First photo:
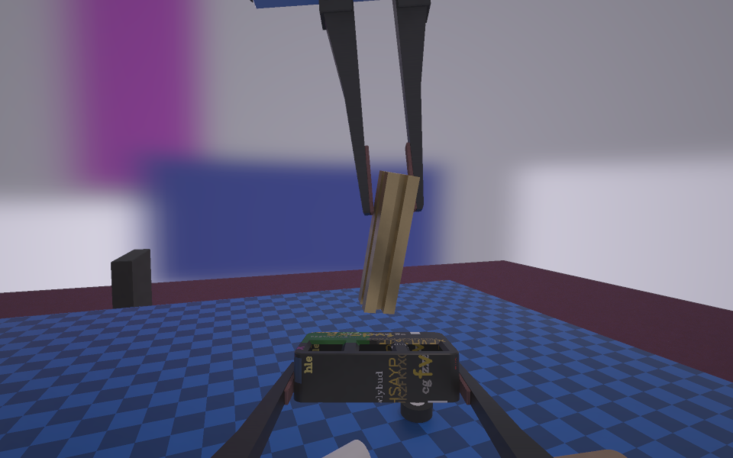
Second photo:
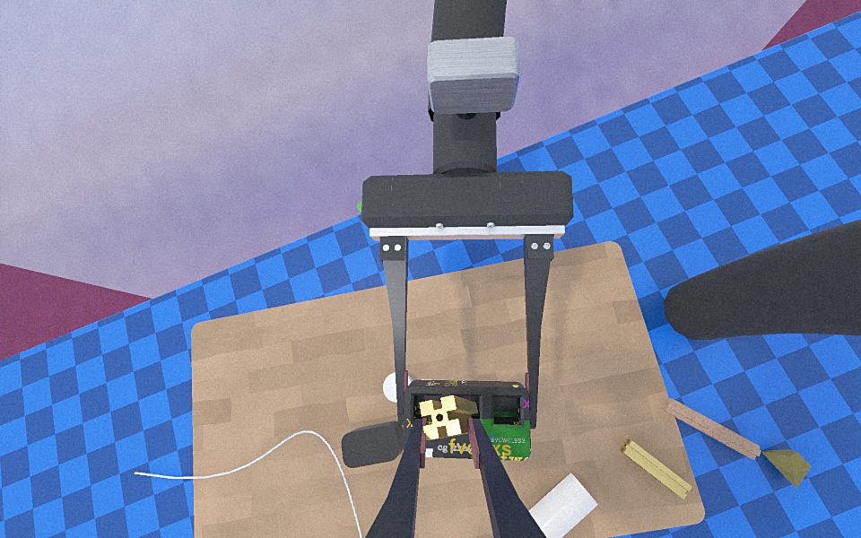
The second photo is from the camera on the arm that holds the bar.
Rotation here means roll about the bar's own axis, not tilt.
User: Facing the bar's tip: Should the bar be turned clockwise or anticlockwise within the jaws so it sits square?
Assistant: anticlockwise

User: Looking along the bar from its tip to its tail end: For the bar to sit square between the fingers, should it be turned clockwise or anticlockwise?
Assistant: anticlockwise

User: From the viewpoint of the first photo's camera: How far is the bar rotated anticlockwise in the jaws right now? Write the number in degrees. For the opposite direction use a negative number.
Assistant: 11

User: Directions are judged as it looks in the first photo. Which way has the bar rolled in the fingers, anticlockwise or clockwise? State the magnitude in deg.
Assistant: 11° anticlockwise
